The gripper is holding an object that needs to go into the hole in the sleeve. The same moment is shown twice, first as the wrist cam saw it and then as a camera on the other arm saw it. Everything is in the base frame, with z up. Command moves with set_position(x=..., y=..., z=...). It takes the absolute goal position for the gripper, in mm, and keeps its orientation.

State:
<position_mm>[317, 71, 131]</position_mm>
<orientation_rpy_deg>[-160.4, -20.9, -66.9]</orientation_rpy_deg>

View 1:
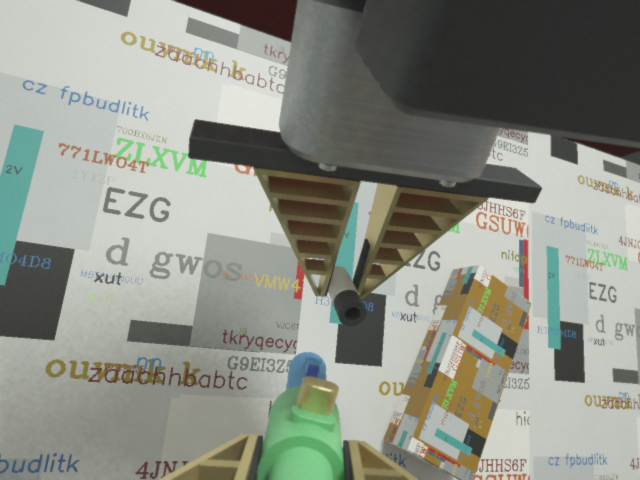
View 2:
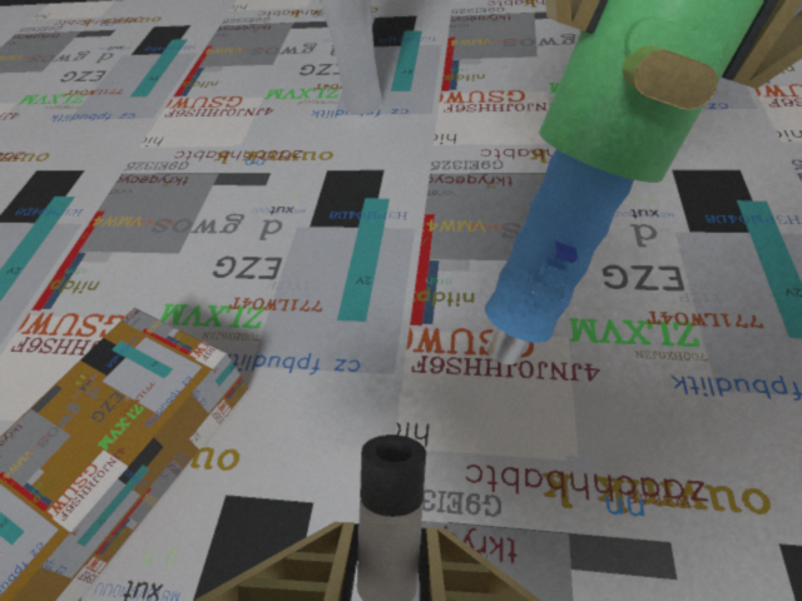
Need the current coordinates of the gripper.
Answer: [317, 71, 131]
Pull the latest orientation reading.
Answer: [-160.4, -20.9, -66.9]
